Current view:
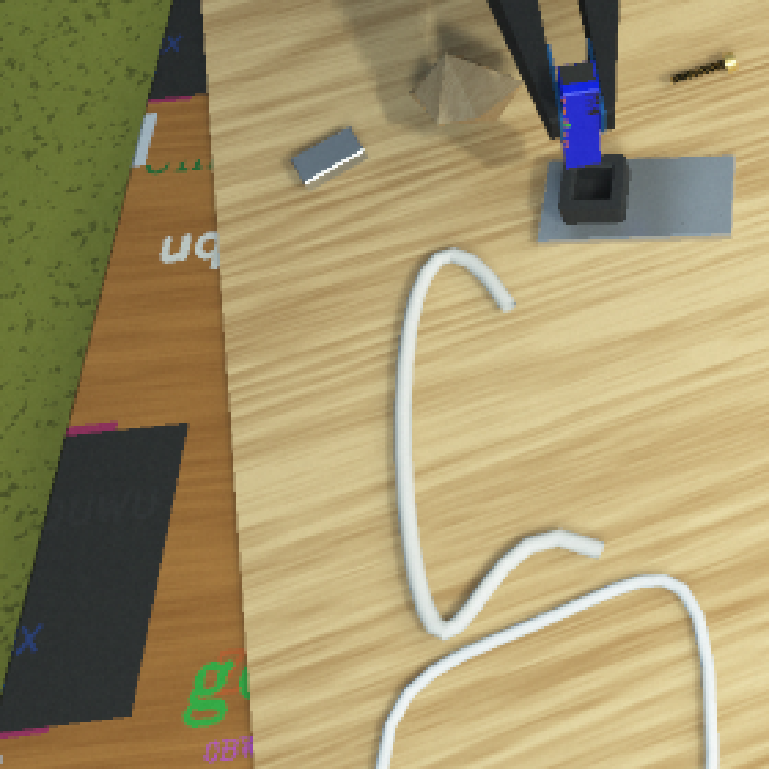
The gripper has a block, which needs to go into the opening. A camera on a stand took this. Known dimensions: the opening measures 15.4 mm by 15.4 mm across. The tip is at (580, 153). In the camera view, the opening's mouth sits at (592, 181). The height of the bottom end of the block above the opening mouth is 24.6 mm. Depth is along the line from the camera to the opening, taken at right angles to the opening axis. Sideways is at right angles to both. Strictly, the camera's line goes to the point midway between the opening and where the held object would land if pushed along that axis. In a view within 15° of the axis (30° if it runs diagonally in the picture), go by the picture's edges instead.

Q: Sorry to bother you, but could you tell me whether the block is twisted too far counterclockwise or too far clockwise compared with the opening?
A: Counterclockwise
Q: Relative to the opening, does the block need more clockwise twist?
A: Yes.
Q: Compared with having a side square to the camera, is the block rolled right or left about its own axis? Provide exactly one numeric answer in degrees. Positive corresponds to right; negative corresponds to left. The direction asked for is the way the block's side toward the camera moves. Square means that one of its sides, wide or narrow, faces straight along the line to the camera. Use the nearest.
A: 7.2
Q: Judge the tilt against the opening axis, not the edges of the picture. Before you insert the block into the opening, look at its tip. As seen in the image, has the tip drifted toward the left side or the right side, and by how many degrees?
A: The left side, 8.9 degrees
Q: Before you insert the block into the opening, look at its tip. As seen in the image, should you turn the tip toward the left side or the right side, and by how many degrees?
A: The right side, 8.9 degrees
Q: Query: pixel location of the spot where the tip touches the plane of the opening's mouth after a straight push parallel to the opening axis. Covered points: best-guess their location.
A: (591, 182)
